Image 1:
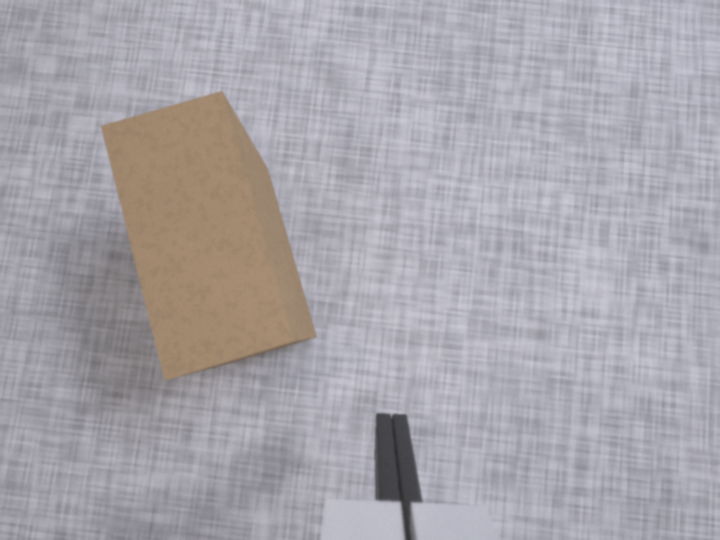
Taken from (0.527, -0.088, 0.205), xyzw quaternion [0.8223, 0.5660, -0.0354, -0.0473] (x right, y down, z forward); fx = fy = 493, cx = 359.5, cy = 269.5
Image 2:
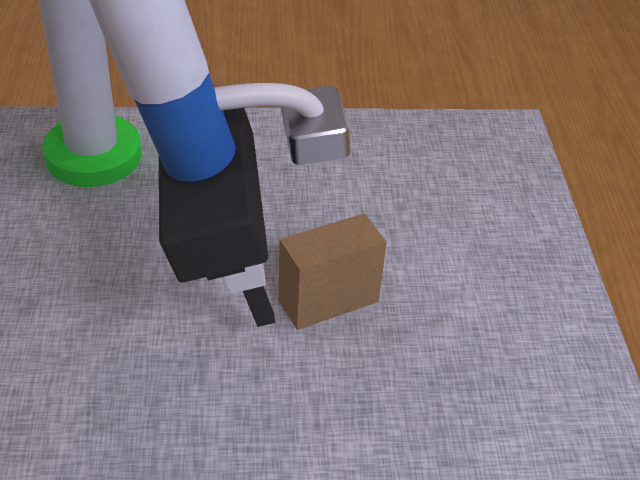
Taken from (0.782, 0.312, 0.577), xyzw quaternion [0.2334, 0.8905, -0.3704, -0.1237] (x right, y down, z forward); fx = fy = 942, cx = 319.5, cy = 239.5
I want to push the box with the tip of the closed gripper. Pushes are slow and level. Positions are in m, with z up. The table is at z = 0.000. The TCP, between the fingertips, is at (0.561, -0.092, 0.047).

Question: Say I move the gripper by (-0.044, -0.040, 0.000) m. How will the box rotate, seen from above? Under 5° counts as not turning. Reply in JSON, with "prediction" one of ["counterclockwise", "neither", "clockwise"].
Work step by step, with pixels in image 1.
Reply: The push goes from (390, 433) to (222, 344).
In image 1, it goes mostly left.
The center of mass is at (228, 250). Projected to the push's height, it's at (218, 244).
The push's line passes below the center of mass.
Pushing left, below the center of mass, turns it clockwise.
Answer: {"prediction": "clockwise"}
